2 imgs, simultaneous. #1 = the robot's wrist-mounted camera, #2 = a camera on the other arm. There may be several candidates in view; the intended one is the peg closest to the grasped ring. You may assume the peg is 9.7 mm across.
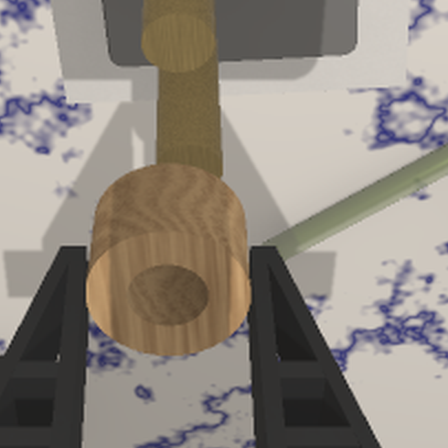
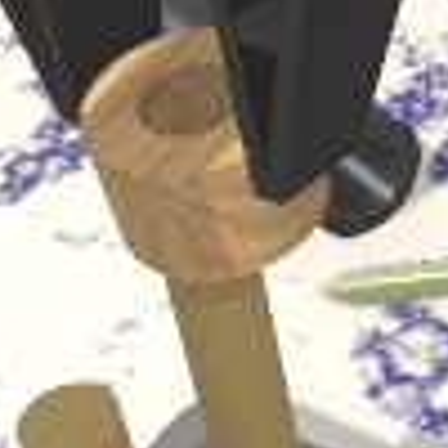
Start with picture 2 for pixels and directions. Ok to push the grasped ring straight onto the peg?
No. Tilt the grasped ring's back end 4° to the right and 4° further from the camera, pivoting on its leading end. Shift the grasped ring 0.0026 m to the left and 0.0013 m further from the camera. Then guide it straight on.
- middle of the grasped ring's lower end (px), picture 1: [169, 223]
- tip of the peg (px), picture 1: [189, 170]
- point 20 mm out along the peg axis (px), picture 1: [190, 281]
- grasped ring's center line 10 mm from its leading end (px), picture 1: [168, 275]
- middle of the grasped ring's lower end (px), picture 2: [225, 204]
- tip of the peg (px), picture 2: [213, 272]
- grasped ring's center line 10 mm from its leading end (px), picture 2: [200, 128]
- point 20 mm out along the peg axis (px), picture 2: [174, 111]
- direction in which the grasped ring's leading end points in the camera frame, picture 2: [0.12, 0.66, 0.74]
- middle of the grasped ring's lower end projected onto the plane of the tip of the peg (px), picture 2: [241, 274]
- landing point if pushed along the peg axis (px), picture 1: [170, 176]
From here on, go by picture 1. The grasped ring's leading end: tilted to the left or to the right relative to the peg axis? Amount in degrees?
right, 1°
